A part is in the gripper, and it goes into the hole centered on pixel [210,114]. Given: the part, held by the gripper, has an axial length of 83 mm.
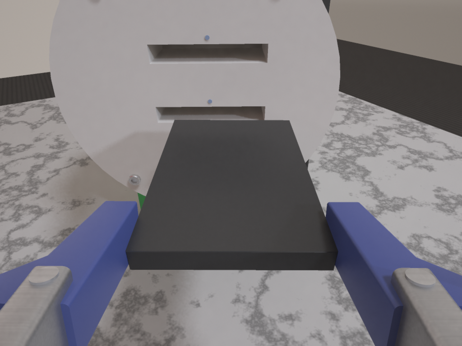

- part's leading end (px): [231, 126]
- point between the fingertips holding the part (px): [231, 222]
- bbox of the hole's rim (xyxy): [155, 106, 265, 122]
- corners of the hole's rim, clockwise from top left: [155, 107], [265, 106], [264, 122], [157, 122]
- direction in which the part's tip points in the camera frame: [0.00, -0.53, 0.85]
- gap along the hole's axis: 15 mm
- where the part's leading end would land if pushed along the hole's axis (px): [231, 114]
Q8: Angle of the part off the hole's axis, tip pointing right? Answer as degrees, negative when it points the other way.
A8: 0.0
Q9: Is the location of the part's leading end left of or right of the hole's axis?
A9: right
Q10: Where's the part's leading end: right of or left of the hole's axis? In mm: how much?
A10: right, 11 mm
